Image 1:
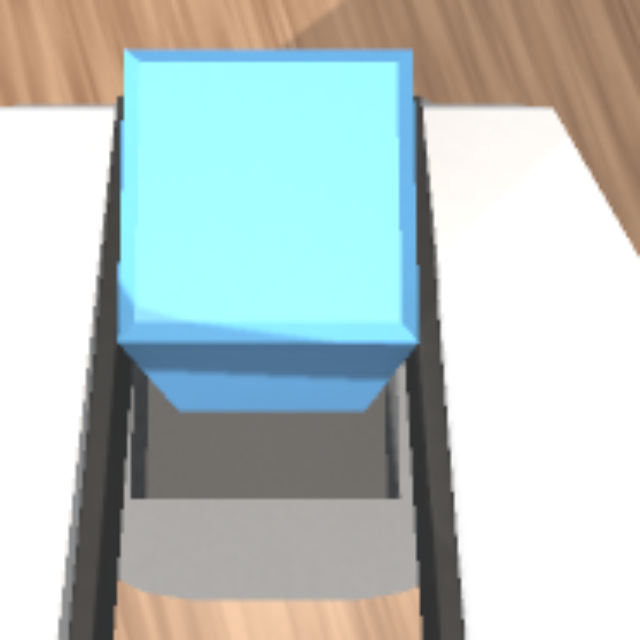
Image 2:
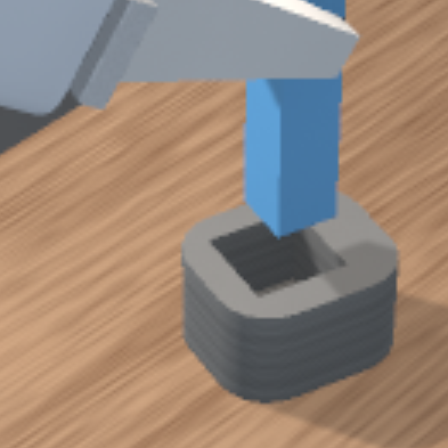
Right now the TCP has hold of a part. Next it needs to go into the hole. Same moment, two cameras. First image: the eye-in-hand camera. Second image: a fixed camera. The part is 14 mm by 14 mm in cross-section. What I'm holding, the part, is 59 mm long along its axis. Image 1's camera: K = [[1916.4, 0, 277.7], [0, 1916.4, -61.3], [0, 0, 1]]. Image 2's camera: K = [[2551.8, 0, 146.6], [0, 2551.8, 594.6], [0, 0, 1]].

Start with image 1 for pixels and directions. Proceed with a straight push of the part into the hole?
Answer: Yes. It's lined up and straight, so push it straight in.
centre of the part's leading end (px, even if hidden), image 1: [271, 317]
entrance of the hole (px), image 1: [265, 361]
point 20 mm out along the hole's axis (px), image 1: [263, 339]
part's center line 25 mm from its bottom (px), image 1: [270, 277]
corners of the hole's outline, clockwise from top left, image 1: [135, 229], [395, 229], [400, 499], [130, 499]
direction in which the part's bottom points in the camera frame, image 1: [0.00, 0.29, 0.96]
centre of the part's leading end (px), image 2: [290, 211]
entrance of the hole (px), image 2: [277, 252]
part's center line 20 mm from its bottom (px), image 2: [292, 134]
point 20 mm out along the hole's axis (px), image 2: [279, 177]
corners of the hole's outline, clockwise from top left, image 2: [208, 240], [295, 209], [347, 264], [258, 297]
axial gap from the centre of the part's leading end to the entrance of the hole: 10 mm
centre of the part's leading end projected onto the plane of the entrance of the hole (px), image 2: [289, 250]
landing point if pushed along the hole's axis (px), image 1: [272, 330]
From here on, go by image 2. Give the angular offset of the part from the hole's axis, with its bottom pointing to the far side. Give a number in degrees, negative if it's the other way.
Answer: 0
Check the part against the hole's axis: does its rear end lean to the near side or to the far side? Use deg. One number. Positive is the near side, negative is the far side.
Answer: 0
